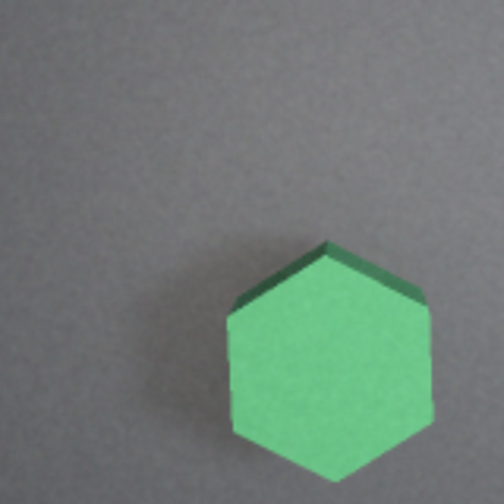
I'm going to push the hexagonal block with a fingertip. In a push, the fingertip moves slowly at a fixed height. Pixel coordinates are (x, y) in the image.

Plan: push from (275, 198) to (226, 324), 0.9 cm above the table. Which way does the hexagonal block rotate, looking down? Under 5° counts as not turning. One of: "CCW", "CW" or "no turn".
CCW
